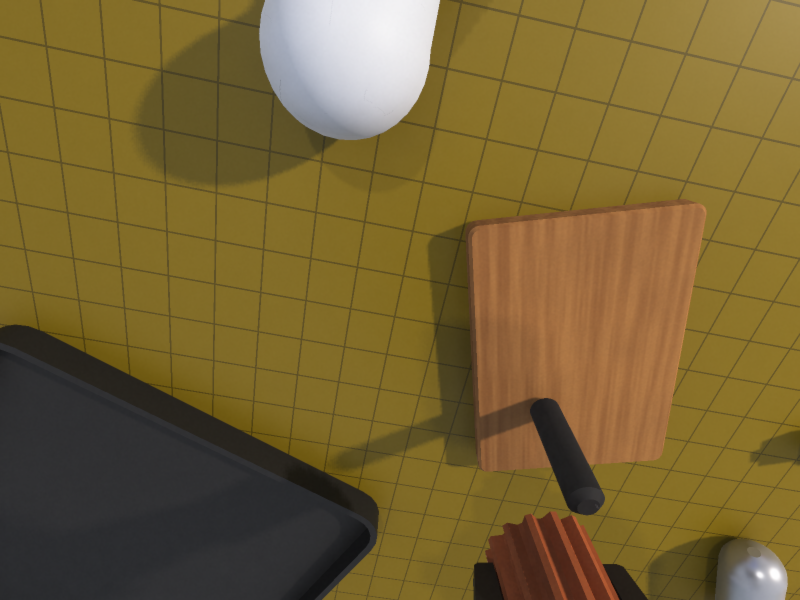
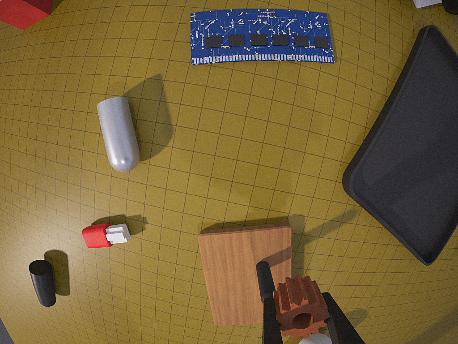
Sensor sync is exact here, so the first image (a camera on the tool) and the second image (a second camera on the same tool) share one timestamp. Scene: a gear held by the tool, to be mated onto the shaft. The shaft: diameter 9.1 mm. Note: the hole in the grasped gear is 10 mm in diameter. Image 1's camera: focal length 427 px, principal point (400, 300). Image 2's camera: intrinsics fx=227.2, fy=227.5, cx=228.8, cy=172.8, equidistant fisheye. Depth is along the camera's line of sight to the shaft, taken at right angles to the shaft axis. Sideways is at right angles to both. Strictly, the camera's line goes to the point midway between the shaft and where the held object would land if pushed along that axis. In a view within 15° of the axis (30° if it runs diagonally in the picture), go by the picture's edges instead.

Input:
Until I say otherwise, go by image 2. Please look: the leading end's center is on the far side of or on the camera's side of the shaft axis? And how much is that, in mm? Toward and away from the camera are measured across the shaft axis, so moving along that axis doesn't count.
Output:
3.3 mm to the camera's side
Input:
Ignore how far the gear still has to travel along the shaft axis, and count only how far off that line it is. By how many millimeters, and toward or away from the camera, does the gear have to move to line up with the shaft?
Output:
3.3 mm away from the camera.
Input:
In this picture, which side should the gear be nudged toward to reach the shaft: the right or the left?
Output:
It should be nudged toward the left.
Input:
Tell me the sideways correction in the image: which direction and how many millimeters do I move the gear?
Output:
Left, 14.4 mm
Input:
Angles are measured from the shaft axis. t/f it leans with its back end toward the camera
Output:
true
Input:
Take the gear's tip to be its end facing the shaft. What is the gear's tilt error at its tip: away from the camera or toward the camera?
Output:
The tip is off by 7° away from the camera.
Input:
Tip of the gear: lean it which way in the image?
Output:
Left
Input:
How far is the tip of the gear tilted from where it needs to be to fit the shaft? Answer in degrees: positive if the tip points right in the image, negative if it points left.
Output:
+4°
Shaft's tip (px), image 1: (588, 507)
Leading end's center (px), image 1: (535, 542)
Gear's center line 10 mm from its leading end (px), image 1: (551, 588)
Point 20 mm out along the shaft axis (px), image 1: (628, 595)
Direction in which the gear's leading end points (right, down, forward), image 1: [-0.09, -0.50, 0.86]
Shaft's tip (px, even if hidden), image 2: (269, 301)
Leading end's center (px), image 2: (296, 293)
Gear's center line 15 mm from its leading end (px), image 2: (300, 310)
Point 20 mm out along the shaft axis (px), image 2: (275, 327)
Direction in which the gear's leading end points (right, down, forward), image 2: [0.12, -0.07, 0.99]
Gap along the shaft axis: 3.6 mm
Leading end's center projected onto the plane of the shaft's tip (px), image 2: (294, 289)
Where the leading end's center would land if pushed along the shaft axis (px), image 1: (531, 529)
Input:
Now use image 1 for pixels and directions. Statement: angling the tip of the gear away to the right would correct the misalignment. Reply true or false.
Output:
true
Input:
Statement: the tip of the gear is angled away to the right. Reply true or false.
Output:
false
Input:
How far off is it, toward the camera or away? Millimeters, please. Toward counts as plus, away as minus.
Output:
-2.3 mm
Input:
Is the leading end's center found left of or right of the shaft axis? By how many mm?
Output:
14.6 mm left
